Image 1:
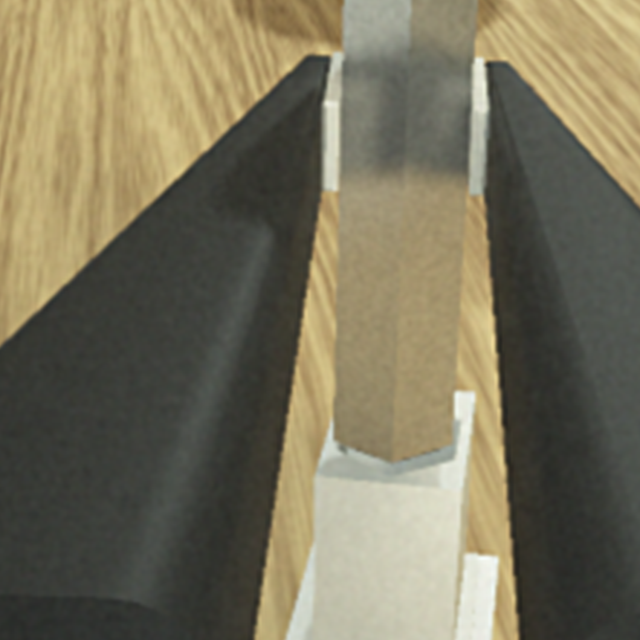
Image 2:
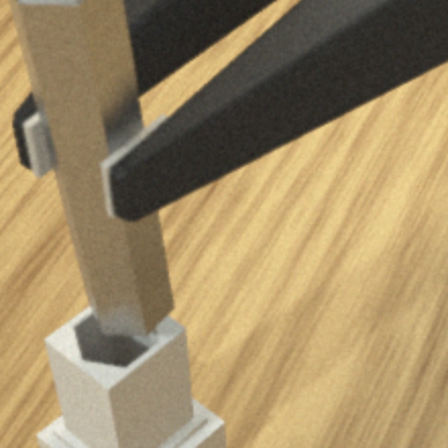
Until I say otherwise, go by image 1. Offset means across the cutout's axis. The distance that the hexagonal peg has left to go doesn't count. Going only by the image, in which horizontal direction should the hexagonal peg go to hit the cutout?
Rightward

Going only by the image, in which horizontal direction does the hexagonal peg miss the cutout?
Leftward

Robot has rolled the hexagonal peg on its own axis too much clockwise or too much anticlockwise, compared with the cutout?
anticlockwise

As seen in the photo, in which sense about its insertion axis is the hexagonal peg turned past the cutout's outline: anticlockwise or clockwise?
anticlockwise

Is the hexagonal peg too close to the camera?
Yes.

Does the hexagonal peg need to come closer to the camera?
No.

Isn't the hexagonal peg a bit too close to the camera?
Yes

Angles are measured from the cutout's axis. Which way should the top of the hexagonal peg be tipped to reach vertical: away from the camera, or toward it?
toward

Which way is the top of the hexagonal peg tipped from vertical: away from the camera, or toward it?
away

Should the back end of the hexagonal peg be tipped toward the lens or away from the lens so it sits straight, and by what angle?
Toward the lens, 3°
